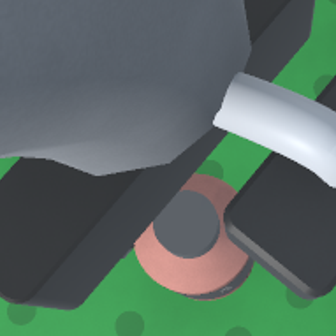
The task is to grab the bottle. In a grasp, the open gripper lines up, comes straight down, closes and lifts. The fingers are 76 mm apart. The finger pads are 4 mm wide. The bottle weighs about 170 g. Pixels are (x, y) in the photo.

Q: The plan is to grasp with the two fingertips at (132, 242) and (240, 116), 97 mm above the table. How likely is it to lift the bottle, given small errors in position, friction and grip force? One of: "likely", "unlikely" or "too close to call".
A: unlikely
